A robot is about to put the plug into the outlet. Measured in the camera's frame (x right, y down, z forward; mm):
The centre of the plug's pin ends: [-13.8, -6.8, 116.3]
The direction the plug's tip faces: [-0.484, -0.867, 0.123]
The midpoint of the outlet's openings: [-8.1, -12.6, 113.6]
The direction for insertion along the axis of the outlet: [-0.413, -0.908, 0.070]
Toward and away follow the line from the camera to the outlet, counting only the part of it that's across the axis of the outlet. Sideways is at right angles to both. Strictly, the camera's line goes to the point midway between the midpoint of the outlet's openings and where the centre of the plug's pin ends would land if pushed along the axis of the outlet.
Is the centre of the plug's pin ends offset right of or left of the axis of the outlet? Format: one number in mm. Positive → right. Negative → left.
-7.4

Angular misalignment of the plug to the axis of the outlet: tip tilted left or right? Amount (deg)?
5 deg left

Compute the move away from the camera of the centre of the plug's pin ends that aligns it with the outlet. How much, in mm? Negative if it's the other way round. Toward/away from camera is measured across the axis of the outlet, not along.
-3.3
